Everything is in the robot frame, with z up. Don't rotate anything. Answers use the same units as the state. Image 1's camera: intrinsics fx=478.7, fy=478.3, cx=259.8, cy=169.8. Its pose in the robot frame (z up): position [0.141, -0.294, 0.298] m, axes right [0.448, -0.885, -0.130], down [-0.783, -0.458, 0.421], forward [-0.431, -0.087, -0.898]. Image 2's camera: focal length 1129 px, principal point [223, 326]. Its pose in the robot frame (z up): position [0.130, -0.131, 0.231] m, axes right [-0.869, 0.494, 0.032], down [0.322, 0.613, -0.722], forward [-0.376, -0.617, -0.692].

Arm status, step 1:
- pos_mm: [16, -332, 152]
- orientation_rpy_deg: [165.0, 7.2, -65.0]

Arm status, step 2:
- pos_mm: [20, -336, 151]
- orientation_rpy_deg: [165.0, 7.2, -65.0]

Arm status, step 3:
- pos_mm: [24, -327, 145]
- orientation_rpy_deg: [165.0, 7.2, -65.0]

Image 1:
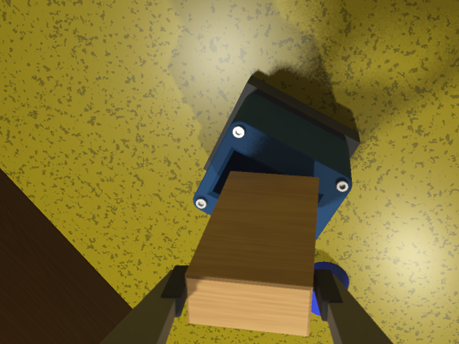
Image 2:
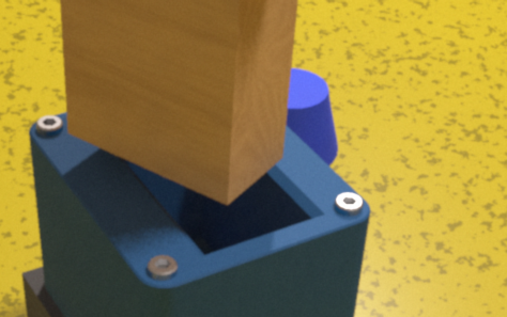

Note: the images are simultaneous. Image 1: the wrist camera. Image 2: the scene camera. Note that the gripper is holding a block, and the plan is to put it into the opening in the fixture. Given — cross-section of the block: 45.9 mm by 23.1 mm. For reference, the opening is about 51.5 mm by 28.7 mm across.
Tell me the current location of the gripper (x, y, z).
[24, -327, 145]
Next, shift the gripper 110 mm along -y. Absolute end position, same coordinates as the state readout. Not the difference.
[24, -437, 145]
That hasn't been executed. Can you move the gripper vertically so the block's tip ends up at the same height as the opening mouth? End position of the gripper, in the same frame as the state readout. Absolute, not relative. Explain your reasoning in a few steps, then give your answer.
Now at [24, -327, 145]
Move by [0, 0, -6]
x: 24 + 0 = 24
y: -327 + 0 = -327
z: 145 - 6 = 139
Answer: [24, -327, 139]
